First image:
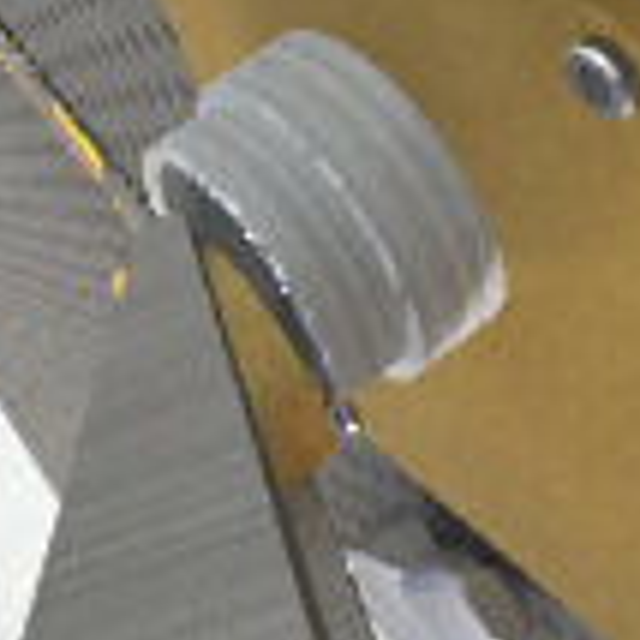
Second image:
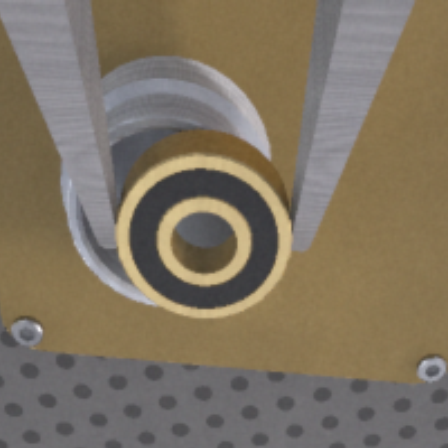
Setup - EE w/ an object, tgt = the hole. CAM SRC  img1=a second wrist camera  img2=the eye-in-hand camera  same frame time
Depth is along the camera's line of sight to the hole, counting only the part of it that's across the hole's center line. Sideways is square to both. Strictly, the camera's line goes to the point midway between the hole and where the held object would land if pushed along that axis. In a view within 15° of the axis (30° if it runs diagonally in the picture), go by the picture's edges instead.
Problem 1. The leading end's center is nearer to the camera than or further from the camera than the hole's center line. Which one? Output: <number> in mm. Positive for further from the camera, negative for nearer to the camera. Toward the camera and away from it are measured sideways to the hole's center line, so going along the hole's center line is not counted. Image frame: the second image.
-1.8
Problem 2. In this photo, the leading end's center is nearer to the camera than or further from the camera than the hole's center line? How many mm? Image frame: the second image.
Nearer, 1.8 mm
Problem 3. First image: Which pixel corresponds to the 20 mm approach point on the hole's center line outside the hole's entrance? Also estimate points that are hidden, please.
[67, 399]
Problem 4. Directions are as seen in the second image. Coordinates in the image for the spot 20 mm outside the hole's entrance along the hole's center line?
[160, 287]
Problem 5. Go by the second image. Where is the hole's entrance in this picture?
[166, 221]
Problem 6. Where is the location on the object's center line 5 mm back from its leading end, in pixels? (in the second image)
[204, 233]
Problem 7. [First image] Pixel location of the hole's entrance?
[233, 281]
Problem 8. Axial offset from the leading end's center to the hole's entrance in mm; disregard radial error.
1.4 mm
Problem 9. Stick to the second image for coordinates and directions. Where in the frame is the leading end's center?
[205, 217]
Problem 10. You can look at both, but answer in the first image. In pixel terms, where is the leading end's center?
[252, 341]
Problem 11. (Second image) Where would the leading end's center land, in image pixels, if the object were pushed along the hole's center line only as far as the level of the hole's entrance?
[205, 213]
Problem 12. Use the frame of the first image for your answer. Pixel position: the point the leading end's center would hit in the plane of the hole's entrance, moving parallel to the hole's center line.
[263, 334]
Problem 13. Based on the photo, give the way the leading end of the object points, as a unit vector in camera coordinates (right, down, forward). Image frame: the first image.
[0.83, -0.50, 0.26]
